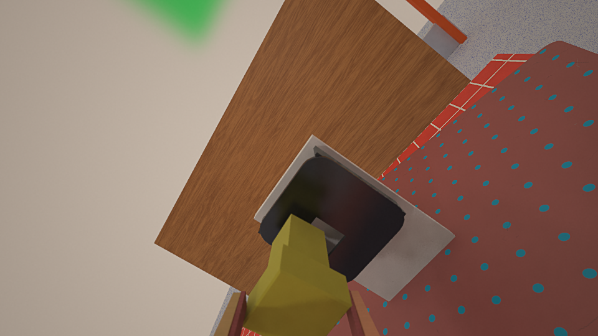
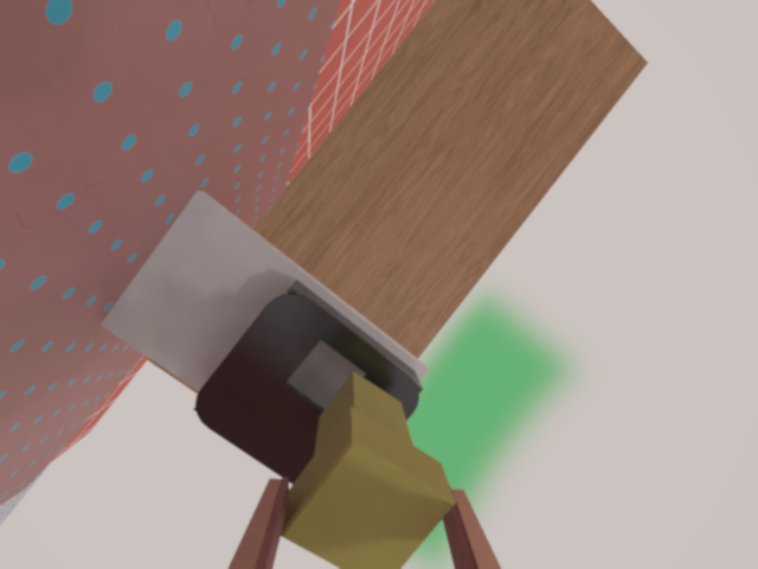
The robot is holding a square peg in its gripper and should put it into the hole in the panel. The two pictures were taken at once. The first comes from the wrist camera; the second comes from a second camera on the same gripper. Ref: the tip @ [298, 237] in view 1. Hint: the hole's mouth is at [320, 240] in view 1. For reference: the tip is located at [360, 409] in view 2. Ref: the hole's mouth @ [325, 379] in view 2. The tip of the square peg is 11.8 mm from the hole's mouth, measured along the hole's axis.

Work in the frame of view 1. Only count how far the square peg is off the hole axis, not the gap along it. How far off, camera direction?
10.6 mm too close to the camera.

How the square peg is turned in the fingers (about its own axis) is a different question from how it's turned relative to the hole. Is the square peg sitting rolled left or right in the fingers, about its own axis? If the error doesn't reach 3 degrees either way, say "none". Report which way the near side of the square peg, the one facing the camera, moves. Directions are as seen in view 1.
Right

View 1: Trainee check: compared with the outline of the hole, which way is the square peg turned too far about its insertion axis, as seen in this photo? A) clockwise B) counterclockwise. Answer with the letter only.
B

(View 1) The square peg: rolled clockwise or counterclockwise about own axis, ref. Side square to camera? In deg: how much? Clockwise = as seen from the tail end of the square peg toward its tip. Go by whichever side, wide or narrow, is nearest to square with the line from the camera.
29 degrees clockwise
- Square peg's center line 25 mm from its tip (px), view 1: [297, 257]
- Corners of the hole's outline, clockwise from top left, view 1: [316, 217], [346, 236], [324, 261], [295, 243]
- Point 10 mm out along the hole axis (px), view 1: [321, 247]
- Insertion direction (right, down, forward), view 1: [0.02, -0.30, 0.95]
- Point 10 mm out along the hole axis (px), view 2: [324, 387]
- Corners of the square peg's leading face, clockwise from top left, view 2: [353, 371], [401, 402], [367, 446], [319, 416]
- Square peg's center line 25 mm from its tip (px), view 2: [362, 437]
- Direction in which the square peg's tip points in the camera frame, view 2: [-0.05, -0.21, 0.98]
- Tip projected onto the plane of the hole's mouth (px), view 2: [359, 398]
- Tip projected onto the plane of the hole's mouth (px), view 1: [298, 229]

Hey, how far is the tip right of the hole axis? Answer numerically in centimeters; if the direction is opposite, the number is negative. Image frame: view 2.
1.75

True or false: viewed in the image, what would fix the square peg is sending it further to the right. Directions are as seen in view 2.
False

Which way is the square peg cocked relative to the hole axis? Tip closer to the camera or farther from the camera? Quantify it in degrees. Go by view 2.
0 degrees
